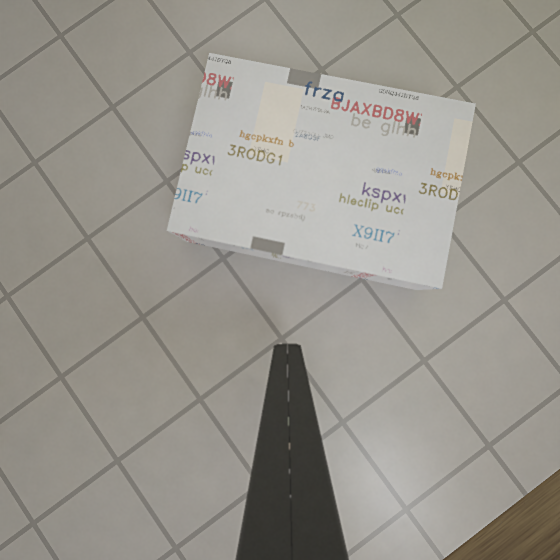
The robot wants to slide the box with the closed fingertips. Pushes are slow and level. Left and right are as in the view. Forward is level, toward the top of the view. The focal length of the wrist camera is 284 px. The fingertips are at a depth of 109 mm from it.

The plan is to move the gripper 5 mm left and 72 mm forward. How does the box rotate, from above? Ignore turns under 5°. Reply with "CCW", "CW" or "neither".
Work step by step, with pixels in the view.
The push goes from (287, 351) to (274, 168).
In the view, it goes mostly up.
The center of mass is at (318, 178). Projected to the push's height, it's at (319, 174).
The push's line passes left of the center of mass.
Pushing up, left of the center of mass, turns it clockwise.
Answer: CW

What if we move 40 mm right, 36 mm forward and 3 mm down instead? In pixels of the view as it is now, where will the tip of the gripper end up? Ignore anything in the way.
(386, 258)

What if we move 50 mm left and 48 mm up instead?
(61, 393)
